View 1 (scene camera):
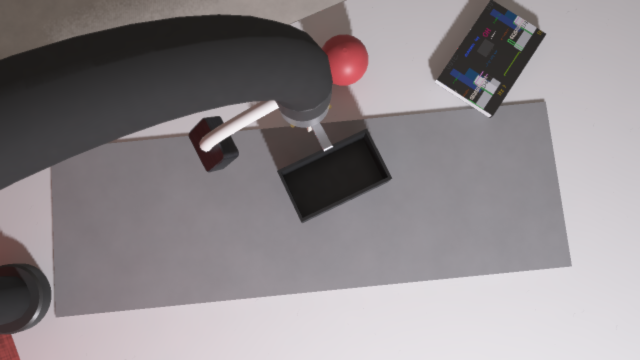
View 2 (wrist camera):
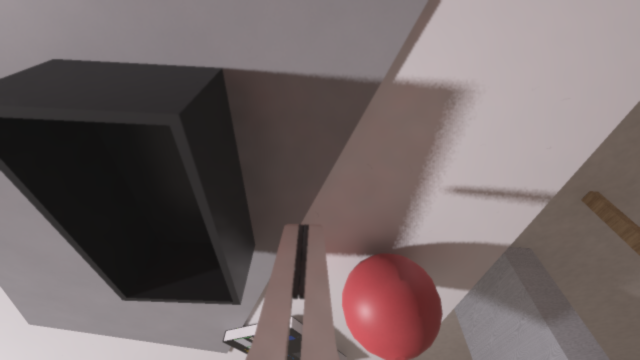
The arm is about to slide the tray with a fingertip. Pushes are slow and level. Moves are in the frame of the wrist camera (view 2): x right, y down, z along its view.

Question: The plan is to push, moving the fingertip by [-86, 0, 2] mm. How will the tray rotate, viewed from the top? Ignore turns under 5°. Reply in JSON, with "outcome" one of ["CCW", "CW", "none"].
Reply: {"outcome": "none"}

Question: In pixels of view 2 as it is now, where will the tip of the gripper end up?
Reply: [128, 225]

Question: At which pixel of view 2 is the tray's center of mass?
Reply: [168, 197]

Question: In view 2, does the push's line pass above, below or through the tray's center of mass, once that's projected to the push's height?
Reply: Through it

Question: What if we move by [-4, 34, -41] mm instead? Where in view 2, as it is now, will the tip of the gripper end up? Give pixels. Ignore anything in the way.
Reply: [285, 352]

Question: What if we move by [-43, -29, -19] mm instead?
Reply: [197, 164]

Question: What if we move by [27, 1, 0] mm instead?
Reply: [359, 227]
